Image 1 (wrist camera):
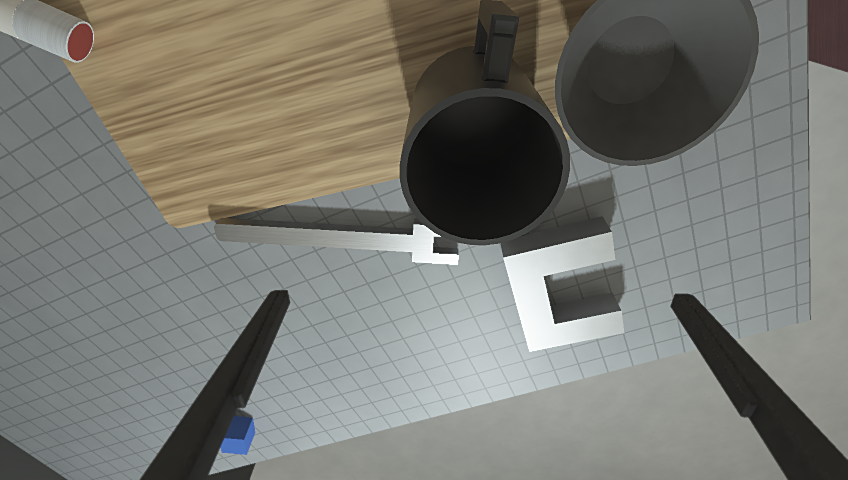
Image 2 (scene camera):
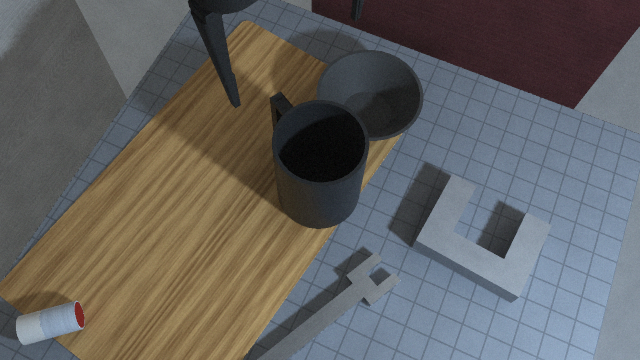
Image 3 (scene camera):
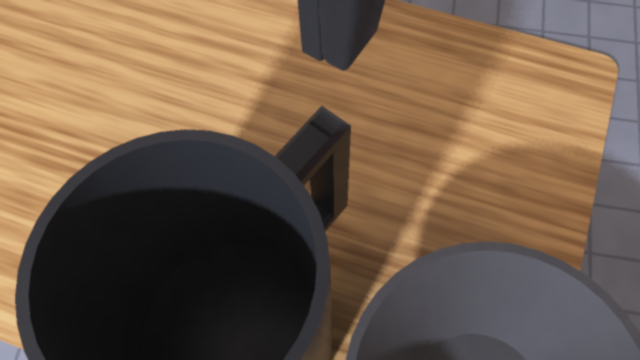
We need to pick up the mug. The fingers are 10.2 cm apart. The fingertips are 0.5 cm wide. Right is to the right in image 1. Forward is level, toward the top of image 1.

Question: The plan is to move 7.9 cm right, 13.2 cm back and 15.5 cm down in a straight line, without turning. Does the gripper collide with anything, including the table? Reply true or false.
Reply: false
